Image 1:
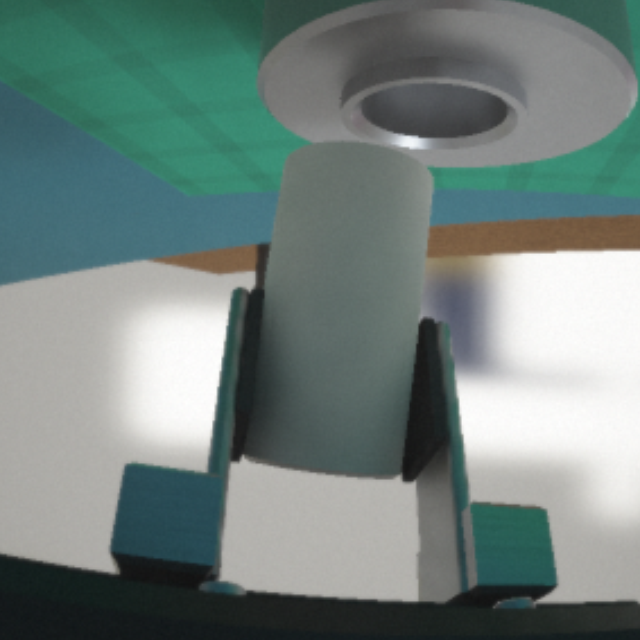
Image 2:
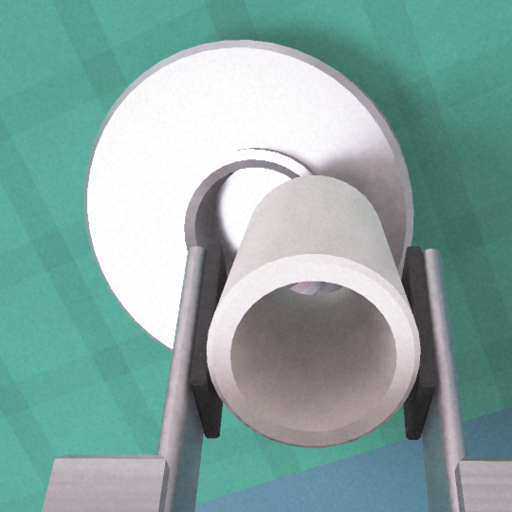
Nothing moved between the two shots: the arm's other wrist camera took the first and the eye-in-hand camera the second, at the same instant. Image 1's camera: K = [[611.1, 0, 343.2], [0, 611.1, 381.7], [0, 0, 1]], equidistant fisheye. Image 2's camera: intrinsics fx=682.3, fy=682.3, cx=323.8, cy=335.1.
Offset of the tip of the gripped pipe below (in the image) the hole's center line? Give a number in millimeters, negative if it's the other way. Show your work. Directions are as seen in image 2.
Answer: Tip at (314, 245), hole at (256, 235)
Gap along the axis ≈ 13.7 mm
Pushed straight in, it lands at (321, 233)
Its miss has a component of 3.1 px up in the image
Scale that way ≈ 4.35 px/mm
Offset = 3.1 / 4.35 = 0.7 mm
So: -0.7
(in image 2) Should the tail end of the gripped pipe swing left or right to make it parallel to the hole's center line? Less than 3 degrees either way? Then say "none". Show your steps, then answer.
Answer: Tip at (314, 245)
50 mm back along its center line: (313, 342)
If it were straight, that would be at (275, 315)
The difference has a component of 37.4 px right
At about 7.06 px/mm, that's 37.4 / 7.06 = 5.3 mm
Its tail end leans asin(5.3 / 50) = 6° that way, so its tip points left
So: Left
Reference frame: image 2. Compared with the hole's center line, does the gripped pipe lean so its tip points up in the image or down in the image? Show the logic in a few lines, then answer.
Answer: Tip at (314, 245)
50 mm back along its center line: (313, 342)
If it were straight, that would be at (275, 315)
The difference has a component of 26.5 px down in the image
At about 6.75 px/mm, that's 26.5 / 6.75 = 3.9 mm
Its tail end leans asin(3.9 / 50) = 4° that way, so its tip points up in the image
So: Up
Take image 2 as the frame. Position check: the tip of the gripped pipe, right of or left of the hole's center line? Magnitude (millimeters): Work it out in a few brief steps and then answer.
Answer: Tip at (314, 245), hole at (256, 235)
Gap along the axis ≈ 13.7 mm
Pushed straight in, it lands at (321, 233)
Its miss has a component of 65.4 px right
Scale that way ≈ 4.33 px/mm
Offset = 65.4 / 4.33 = 15.1 mm
So: Right, 15.1 mm
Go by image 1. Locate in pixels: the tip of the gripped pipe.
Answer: (358, 175)
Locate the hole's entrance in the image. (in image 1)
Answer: (434, 120)
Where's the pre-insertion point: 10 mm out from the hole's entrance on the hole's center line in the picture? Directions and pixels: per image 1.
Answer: (434, 165)
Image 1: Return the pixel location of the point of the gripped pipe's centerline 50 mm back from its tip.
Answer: (324, 436)
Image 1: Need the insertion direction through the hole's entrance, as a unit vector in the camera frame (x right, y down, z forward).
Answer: [0.04, -1.00, -0.02]
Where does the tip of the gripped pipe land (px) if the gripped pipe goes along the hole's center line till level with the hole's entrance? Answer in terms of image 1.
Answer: (360, 111)
